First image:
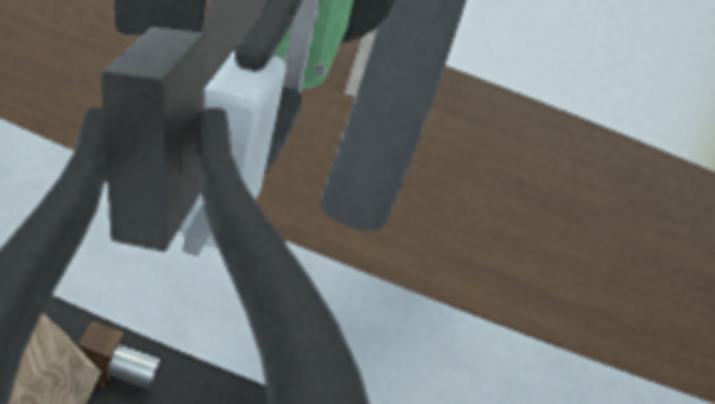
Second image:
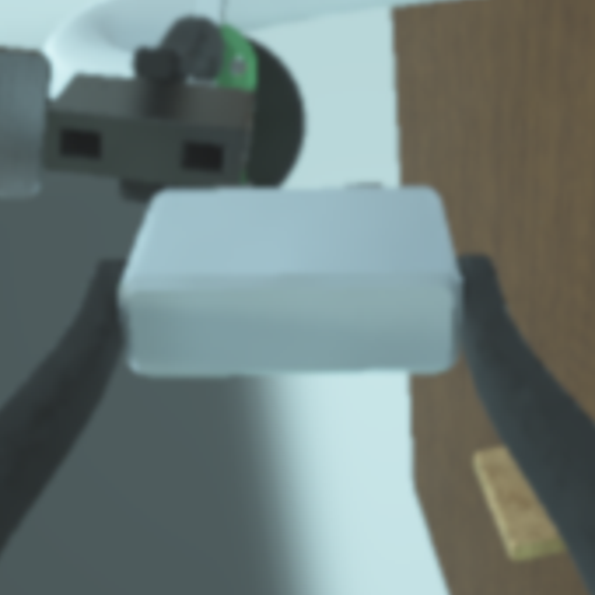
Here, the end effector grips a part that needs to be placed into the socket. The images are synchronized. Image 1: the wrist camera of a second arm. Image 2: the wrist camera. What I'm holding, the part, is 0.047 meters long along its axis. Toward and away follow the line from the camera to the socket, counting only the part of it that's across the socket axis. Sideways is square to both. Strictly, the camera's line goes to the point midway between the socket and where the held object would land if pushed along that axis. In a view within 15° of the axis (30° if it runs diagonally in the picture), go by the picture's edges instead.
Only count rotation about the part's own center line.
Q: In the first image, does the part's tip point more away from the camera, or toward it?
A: toward
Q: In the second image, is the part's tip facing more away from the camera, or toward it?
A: away
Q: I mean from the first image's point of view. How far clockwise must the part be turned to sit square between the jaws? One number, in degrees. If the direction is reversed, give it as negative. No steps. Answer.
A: 0
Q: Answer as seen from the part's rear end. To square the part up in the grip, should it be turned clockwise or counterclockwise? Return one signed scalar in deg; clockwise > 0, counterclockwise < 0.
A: 0
